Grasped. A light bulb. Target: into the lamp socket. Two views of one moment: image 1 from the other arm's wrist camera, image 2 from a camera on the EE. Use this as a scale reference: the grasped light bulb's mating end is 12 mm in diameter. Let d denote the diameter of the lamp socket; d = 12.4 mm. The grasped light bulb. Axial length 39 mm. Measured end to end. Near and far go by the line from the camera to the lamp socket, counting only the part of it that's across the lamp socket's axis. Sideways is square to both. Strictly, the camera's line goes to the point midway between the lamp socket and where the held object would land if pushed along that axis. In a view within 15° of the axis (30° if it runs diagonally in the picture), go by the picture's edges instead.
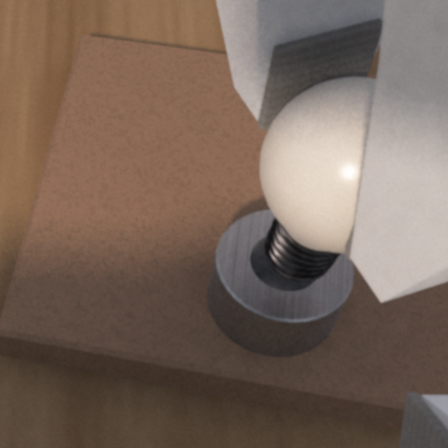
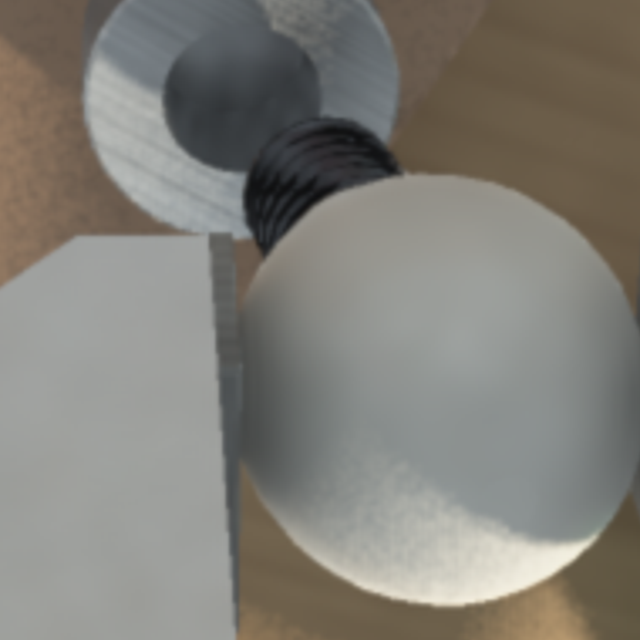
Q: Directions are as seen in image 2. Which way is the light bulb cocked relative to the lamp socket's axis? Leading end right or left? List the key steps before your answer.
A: Leading end at [318, 189]
30 mm back along its center line: [453, 413]
If it were straight, that would be at [380, 419]
The difference has a component of 72.3 px right
At about 17.36 px/mm, that's 72.3 / 17.36 = 4.2 mm
Its rear end leans asin(4.2 / 30) = 8° that way, so its leading end points left
So: Left
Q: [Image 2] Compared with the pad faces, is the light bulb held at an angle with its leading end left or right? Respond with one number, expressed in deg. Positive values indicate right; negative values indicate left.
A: -11
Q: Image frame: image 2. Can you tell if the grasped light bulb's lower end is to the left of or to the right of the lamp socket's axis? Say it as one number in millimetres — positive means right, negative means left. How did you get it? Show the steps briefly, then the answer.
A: Leading end at [318, 189], lamp socket at [242, 99]
Gap along the axis ≈ 10.9 mm
Pushed straight in, it lands at [302, 127]
Its miss has a component of 52.2 px right
Scale that way ≈ 12.93 px/mm
Offset = 52.2 / 12.93 = 4.0 mm
So: 4.0
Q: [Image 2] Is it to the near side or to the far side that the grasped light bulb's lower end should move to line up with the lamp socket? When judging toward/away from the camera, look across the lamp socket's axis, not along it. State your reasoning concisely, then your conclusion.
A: Image 2: leading end at [318, 189], lamp socket at [242, 99]
Image 1: leading end at [297, 251], lamp socket at [285, 262]
Let g be the gap along the axis, d the offset away from image 2's camera, and s the offset to the right in image 2
s ≈ 4.0 mm
In image 2 it looks 7.4 mm out along the axis: 0.4 g + 0.91 d - 0.03 s = 7.4
In image 1 it looks 2.3 mm out along the axis: 0.59 g - 0.67 d - 0.46 s = 2.3
Solving: g = 10.9 mm, d = 3.5 mm
So: Near side
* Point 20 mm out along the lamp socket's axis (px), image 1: [309, 192]
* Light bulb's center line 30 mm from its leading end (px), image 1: [357, 153]
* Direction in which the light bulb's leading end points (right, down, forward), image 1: [-0.03, 0.46, 0.89]
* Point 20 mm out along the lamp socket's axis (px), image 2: [266, 218]
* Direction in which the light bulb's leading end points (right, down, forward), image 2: [-0.19, -0.31, 0.93]
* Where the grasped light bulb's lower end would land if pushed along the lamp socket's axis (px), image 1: [285, 286]
